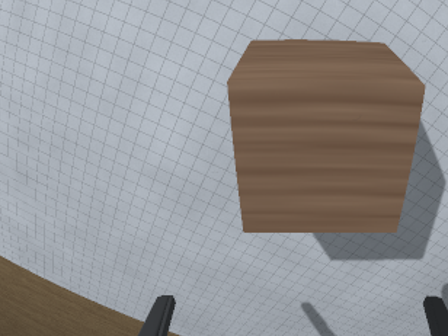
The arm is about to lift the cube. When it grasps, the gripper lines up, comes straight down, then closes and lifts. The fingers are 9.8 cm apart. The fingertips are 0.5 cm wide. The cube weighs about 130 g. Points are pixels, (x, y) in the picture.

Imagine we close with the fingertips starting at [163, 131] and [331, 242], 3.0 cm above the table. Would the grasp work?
No.
